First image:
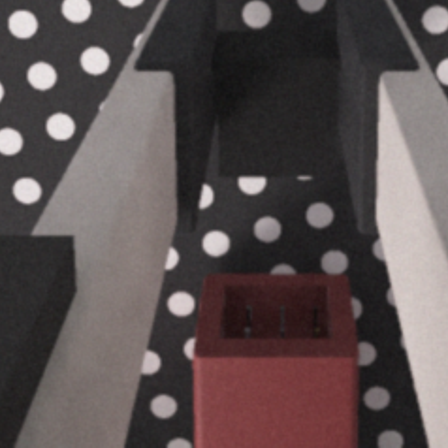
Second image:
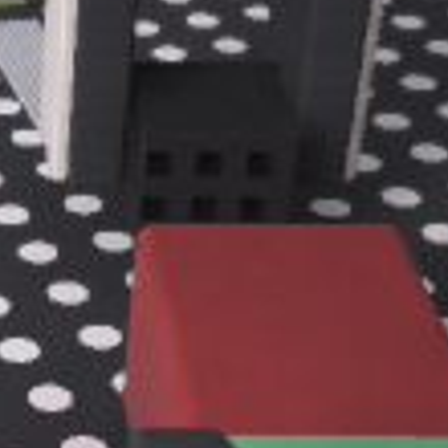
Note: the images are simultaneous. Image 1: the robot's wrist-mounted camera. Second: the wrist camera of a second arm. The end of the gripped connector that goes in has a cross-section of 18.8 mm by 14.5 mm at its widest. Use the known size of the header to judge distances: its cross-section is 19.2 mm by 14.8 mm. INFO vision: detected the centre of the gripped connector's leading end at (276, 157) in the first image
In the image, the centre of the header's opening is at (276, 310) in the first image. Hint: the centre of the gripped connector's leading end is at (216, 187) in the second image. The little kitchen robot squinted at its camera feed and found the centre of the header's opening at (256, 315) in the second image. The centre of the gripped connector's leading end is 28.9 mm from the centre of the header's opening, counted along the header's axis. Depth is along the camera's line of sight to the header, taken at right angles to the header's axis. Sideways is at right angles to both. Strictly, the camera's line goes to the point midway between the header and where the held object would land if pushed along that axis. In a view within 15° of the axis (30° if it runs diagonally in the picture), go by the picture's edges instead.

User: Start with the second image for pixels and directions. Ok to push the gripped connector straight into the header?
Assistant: Yes. It's lined up and straight, so guide it straight in.
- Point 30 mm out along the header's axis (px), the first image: (276, 151)
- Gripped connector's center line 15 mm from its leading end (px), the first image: (276, 73)
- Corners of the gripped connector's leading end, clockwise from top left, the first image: (223, 140), (328, 139), (335, 177), (218, 178)
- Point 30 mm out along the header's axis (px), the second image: (213, 183)
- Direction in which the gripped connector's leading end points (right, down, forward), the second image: [-0.04, 0.54, -0.84]
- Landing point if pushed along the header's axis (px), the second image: (257, 315)
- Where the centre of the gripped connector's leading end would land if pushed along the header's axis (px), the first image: (276, 310)
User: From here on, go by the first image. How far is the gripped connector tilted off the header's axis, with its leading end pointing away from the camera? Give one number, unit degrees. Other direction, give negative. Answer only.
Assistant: 0
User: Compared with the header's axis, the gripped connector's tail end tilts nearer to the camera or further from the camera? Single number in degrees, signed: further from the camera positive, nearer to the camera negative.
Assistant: 0
